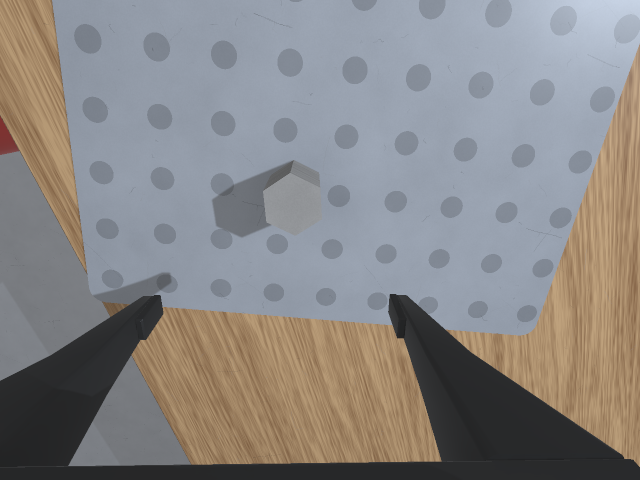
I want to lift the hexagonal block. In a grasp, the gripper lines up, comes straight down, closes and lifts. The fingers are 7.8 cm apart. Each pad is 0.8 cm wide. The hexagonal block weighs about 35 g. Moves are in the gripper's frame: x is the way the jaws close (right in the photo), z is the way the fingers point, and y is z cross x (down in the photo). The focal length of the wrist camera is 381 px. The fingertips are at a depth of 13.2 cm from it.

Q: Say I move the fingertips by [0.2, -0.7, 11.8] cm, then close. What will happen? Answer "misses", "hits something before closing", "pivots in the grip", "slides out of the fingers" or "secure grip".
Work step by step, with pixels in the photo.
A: Open fingertips: [233, 195] and [357, 195]
Their height above the table: 2.0 cm
Way in: clear.
The fingers overlap it by 2.3 cm from their tips.
Width at the pads: 3.2 cm
Once gripped, the pads press on it head-on.
Weight: about 35 g
Center of mass: [294, 195], 0.1 cm horizontally from the middle of where it's gripped
The pads can hold that.
Answer: secure grip

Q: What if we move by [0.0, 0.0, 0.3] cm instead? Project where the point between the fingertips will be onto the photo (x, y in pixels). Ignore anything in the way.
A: [276, 299]

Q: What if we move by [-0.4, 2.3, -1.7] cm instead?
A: [260, 391]
